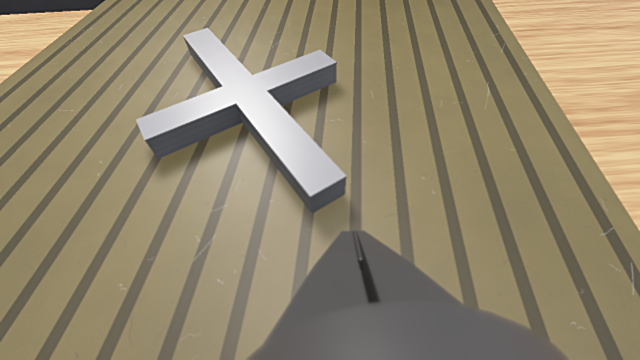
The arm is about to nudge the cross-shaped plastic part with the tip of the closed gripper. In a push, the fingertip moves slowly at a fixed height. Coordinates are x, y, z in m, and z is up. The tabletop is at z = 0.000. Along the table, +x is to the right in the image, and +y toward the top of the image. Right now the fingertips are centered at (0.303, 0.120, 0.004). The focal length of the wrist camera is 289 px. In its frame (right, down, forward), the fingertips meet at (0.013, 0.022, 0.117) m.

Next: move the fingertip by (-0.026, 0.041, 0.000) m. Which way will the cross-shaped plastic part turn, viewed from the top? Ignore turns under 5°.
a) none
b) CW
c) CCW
a

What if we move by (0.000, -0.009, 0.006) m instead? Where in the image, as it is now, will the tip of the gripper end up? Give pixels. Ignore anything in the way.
(355, 251)
